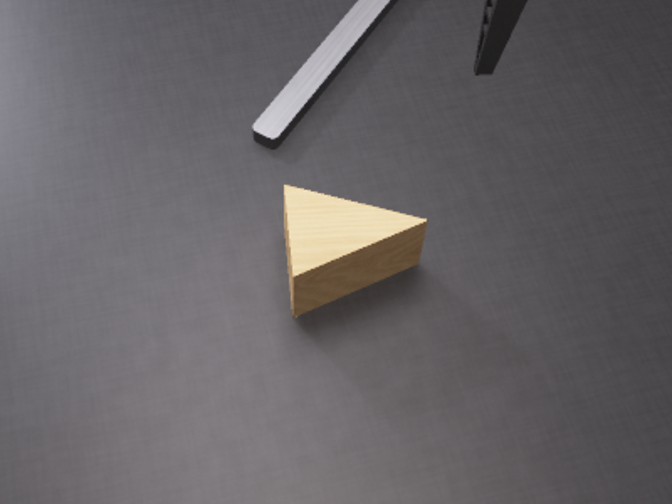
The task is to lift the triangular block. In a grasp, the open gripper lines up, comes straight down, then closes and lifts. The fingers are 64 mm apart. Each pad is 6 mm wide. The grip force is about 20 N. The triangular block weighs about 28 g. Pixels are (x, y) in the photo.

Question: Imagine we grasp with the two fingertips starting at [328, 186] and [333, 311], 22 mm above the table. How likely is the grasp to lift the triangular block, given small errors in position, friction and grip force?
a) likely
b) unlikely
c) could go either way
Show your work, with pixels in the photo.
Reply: Way in: clear.
The fingers overlap it by 12 mm from their tips.
Width at the pads: 34 mm
Once gripped, the pads press on it about 20° from head-on.
Weight: about 28 g
Center of mass: [333, 248], 2 mm horizontally from the middle of where it's gripped
The pads can hold that.
Answer: a
